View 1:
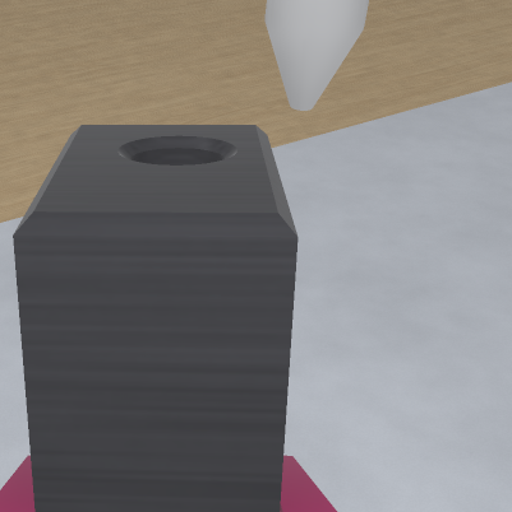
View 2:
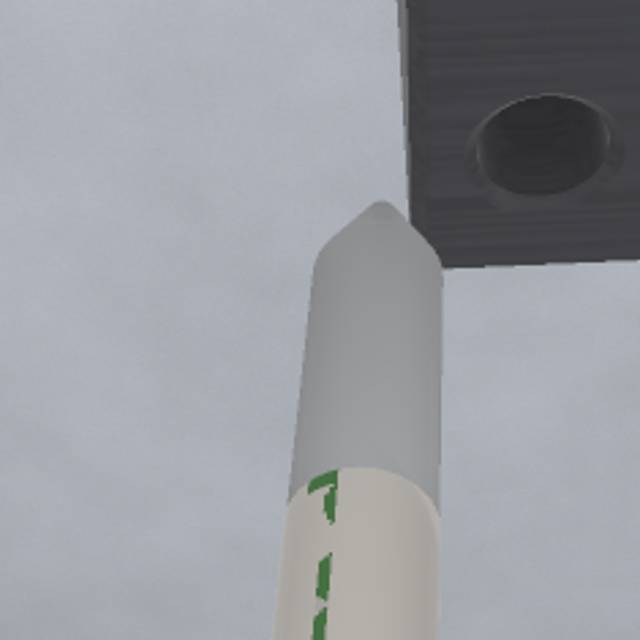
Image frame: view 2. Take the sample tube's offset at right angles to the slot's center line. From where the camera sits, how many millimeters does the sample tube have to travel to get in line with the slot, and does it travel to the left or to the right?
11 mm, to the right
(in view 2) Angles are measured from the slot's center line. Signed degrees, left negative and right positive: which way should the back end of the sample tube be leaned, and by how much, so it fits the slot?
+3°
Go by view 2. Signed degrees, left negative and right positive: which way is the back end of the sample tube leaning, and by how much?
-3°
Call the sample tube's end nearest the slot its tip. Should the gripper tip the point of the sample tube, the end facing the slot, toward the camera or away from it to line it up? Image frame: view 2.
Toward the camera
